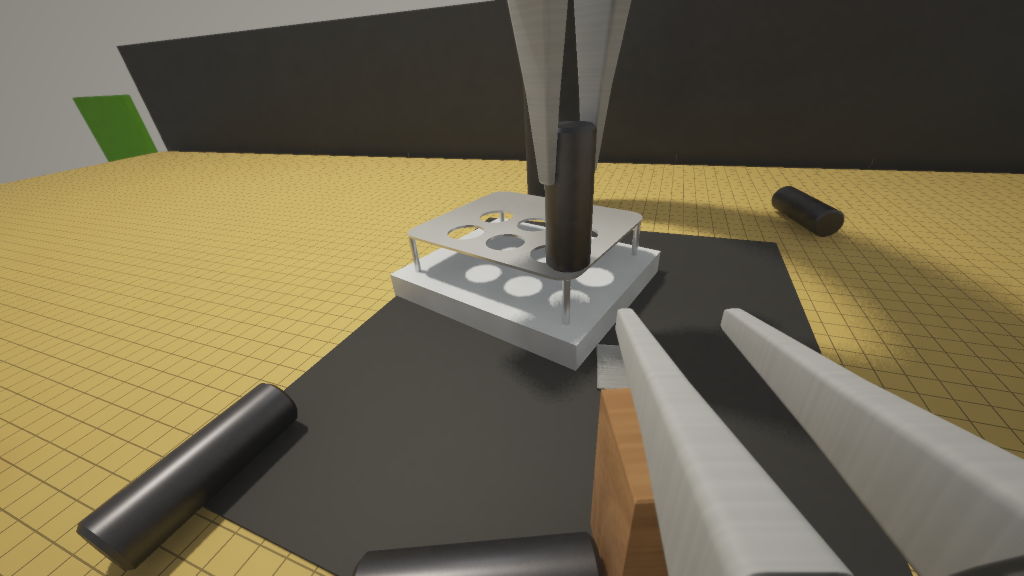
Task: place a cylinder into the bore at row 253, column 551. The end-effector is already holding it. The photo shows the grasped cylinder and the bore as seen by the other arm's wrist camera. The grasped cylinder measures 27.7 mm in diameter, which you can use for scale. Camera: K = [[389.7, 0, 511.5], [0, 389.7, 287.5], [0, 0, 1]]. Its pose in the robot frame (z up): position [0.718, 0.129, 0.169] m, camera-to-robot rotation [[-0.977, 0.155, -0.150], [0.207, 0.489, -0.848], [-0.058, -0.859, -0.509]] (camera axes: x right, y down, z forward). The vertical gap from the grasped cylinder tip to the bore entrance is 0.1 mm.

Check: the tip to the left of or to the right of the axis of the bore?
Right
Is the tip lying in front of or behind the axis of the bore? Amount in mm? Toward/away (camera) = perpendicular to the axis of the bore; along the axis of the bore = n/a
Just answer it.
In front, 15.4 mm
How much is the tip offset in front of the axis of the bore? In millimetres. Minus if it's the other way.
15.4
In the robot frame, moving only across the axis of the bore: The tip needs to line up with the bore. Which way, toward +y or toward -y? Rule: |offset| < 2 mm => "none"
-y
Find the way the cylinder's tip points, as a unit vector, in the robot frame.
[0.00, 0.00, -1.00]
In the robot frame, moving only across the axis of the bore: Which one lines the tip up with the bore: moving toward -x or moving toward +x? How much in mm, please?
+x, 5.5 mm
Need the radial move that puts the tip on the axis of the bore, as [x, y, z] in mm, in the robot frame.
[5.5, -18.0, 0.0]
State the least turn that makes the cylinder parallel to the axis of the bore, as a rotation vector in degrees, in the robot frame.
[0, 0, 0]
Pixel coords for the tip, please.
(567, 263)
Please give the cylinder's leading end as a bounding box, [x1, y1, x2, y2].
[549, 255, 586, 272]
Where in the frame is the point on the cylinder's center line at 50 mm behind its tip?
(569, 184)
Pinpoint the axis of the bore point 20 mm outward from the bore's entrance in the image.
(550, 225)
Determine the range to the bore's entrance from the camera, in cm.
26.3 cm
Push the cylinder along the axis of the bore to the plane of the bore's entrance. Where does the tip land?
(567, 263)
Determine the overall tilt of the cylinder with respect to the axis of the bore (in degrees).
0.0°
